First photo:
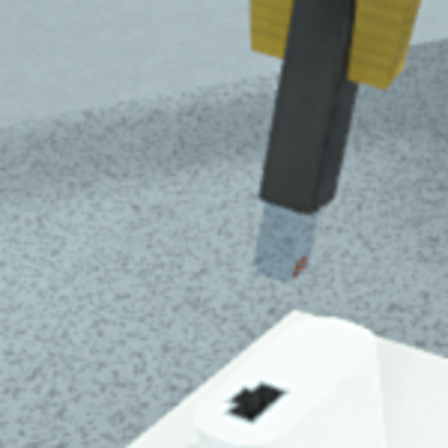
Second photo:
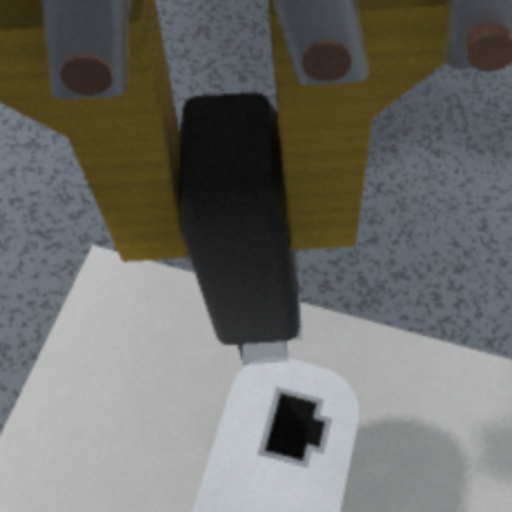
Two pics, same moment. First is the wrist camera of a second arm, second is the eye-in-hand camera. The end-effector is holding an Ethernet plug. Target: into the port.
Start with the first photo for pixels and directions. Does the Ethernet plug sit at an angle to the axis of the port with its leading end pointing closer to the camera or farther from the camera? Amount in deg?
8.0° closer

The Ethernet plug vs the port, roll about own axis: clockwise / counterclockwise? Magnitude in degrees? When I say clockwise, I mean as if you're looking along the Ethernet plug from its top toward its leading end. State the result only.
16.3° counterclockwise

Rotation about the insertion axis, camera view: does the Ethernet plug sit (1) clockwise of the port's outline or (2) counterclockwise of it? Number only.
2

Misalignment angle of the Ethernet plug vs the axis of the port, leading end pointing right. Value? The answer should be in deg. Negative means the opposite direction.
-18.4

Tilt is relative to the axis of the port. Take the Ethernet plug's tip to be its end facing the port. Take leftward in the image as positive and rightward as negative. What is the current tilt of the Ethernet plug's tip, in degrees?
18.4°

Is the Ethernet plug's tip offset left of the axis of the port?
no

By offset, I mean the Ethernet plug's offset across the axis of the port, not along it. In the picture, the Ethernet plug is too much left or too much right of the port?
Too much right

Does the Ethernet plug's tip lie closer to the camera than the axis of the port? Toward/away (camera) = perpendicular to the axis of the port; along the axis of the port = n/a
yes
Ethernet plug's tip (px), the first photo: (283, 271)
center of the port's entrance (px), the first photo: (257, 402)
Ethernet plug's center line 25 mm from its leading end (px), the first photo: (306, 149)
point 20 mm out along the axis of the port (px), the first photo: (243, 326)
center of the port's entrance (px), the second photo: (291, 426)
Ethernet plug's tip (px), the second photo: (264, 326)
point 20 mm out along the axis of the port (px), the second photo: (311, 362)
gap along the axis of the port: 33.1 mm
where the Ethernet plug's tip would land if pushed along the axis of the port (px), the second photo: (236, 438)
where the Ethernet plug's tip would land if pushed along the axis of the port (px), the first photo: (302, 401)

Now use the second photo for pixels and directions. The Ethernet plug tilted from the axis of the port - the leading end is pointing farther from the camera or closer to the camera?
farther

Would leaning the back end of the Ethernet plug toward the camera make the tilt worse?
Yes
